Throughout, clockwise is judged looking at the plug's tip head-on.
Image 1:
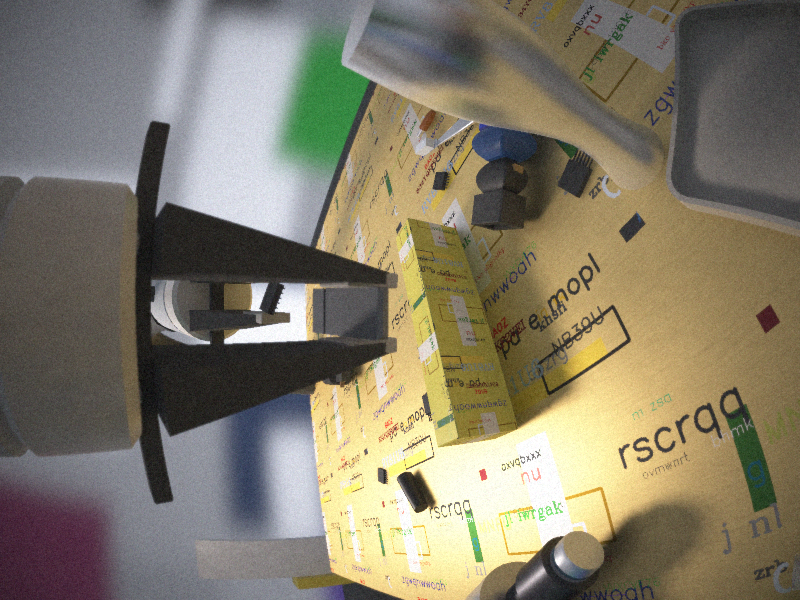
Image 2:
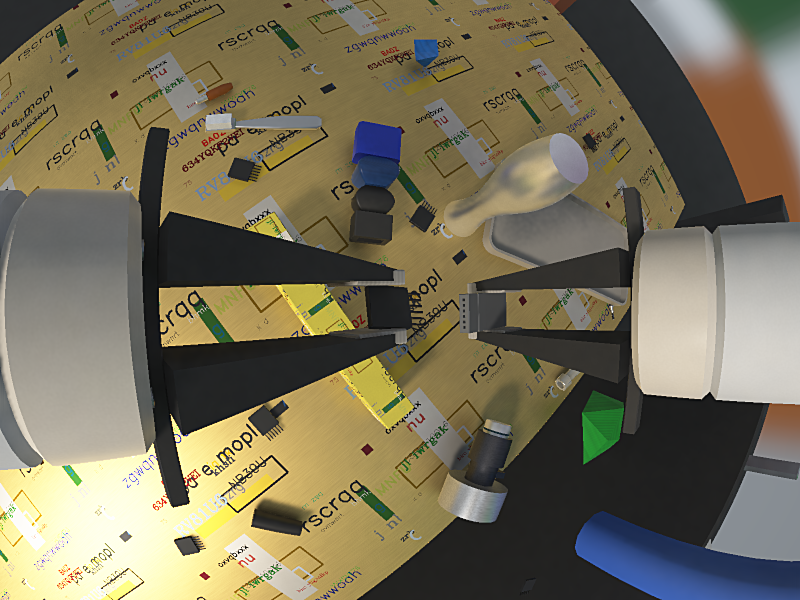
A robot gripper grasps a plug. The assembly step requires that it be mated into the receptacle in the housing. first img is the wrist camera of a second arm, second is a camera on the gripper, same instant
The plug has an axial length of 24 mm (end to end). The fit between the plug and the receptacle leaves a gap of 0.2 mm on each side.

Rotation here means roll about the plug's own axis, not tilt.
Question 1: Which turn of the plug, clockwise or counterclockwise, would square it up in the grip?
Counterclockwise
